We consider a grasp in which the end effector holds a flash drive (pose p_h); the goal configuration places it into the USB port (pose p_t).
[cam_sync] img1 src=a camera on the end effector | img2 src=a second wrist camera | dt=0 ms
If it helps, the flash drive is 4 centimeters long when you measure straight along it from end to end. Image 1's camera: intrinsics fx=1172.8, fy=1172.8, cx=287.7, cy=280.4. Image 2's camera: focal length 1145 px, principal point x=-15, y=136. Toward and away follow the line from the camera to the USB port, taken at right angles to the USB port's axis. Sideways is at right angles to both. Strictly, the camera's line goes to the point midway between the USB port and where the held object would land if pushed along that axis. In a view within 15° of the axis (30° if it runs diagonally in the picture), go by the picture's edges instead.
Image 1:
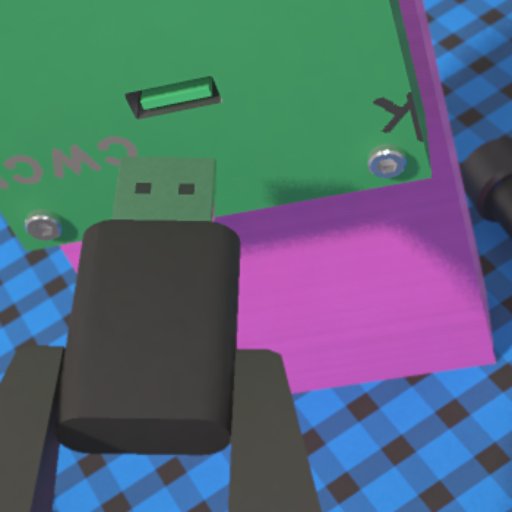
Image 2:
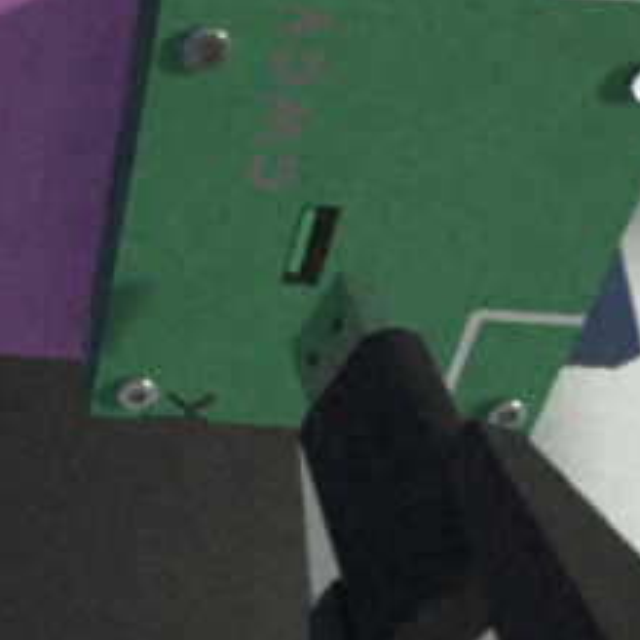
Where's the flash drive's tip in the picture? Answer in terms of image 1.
x=169, y=168

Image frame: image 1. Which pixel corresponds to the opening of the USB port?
x=173, y=98

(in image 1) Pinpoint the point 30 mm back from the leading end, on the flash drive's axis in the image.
x=150, y=360

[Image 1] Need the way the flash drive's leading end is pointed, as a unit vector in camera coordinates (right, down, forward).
[0.00, -0.77, 0.64]

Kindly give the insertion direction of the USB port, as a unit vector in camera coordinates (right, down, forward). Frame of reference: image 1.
[0.00, -0.77, 0.64]

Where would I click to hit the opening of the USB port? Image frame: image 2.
x=310, y=246

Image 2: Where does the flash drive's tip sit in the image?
x=329, y=313

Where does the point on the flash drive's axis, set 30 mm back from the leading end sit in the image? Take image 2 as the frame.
x=413, y=529

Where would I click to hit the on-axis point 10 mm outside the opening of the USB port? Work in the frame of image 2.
x=330, y=299

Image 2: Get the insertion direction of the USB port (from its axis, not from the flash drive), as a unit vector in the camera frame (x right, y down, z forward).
[0.00, -0.53, 0.85]

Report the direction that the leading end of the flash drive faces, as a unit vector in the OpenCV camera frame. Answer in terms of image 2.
[0.00, -0.53, 0.85]

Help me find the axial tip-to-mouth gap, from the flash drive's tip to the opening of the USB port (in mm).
12.6 mm

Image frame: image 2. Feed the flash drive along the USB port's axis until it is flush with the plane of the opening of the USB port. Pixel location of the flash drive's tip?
x=303, y=246

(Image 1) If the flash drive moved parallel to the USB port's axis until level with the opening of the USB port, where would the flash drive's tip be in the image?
x=175, y=102

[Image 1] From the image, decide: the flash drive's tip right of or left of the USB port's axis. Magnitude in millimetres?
right, 0.4 mm

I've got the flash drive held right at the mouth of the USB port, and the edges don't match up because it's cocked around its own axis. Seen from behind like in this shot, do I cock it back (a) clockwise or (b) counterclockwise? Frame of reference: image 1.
b

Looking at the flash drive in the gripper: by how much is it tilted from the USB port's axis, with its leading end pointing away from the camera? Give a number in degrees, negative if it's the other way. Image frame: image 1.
0

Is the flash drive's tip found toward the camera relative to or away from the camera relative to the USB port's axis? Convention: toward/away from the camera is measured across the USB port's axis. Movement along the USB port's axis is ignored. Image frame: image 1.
away

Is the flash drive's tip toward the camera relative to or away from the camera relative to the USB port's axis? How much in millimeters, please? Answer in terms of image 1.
away, 0.7 mm
